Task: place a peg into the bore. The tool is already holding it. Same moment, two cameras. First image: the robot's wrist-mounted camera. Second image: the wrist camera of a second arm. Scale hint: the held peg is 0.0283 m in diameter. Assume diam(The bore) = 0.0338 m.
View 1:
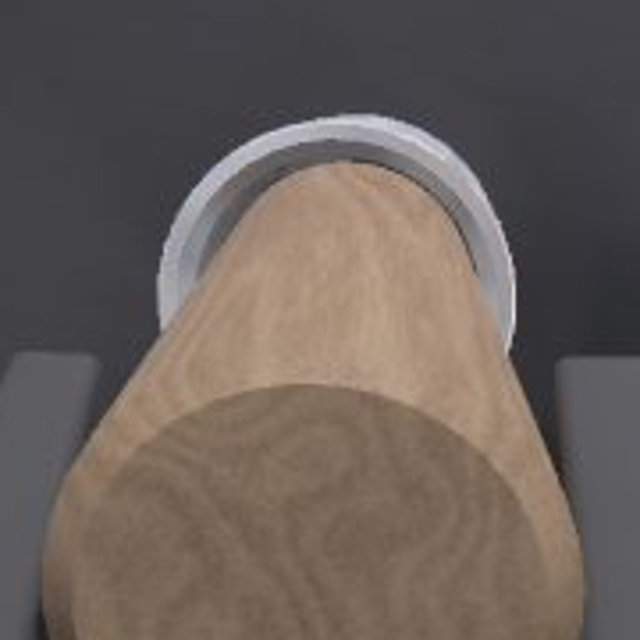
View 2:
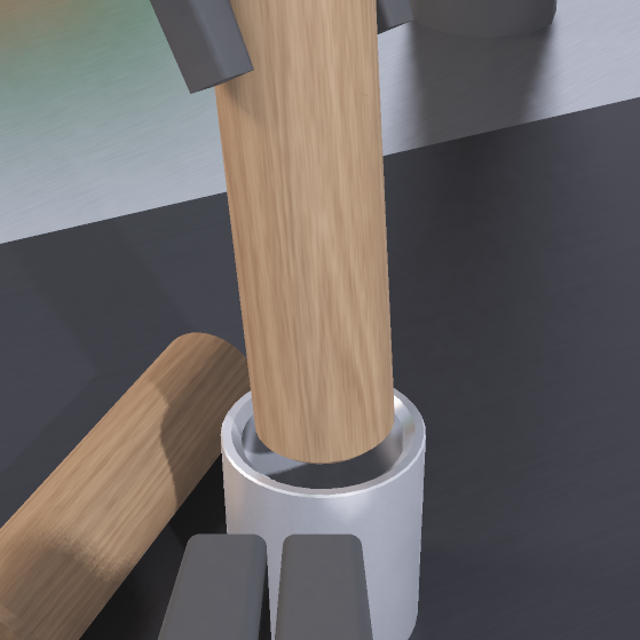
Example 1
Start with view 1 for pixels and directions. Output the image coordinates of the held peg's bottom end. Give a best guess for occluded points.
(346, 283)
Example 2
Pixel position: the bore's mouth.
(335, 301)
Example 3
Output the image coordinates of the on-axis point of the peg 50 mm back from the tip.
(335, 379)
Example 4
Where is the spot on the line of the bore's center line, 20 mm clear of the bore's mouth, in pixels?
(322, 325)
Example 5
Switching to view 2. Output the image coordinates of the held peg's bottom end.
(325, 426)
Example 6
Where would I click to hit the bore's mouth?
(323, 428)
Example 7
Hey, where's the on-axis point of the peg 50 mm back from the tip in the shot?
(307, 206)
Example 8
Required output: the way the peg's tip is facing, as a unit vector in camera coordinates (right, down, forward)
[0.05, 0.84, 0.55]
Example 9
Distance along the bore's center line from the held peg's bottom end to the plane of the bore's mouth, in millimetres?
2.9 mm
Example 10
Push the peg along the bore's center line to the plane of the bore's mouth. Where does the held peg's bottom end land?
(325, 437)
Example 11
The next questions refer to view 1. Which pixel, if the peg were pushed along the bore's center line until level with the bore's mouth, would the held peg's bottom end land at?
(347, 280)
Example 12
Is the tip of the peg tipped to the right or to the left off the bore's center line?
Left
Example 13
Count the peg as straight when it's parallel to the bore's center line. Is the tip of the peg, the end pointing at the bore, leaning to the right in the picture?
No
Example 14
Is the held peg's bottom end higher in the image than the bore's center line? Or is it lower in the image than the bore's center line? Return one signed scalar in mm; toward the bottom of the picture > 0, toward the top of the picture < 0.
-2.4
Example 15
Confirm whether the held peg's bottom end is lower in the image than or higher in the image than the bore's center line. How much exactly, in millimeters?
Higher, 2.4 mm
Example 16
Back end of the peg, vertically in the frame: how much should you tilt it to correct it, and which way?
2.5°, up
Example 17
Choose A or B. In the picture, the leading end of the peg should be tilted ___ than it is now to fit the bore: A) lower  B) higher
A
